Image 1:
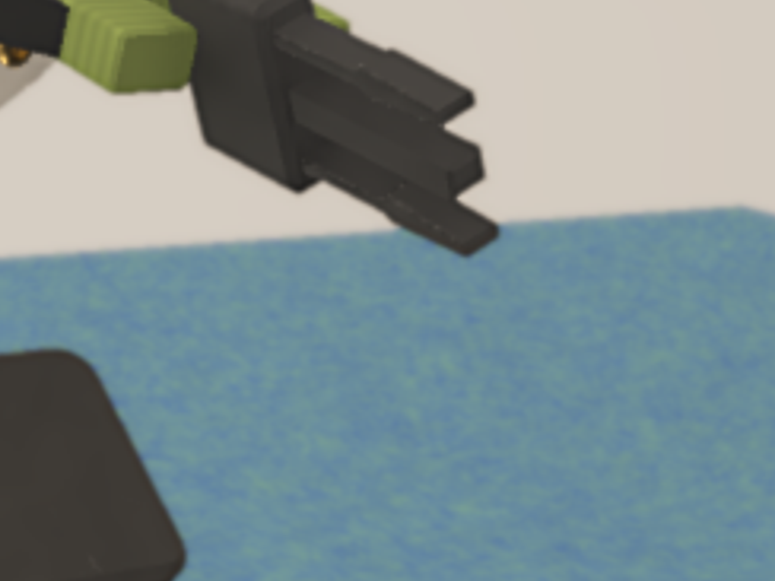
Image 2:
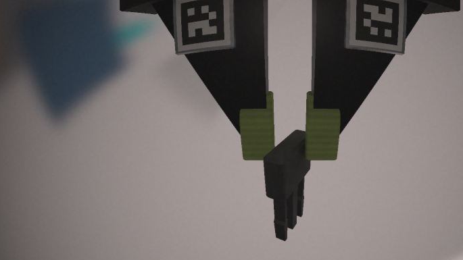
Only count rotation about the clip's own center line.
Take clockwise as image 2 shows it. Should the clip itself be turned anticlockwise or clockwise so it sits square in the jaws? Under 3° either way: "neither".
Anticlockwise
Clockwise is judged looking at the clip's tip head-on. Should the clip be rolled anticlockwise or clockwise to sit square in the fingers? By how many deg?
Clockwise, 27°
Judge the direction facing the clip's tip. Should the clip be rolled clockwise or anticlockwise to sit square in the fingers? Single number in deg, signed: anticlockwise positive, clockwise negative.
-27
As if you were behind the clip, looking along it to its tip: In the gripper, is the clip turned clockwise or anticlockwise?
Clockwise
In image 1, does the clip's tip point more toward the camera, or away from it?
Toward
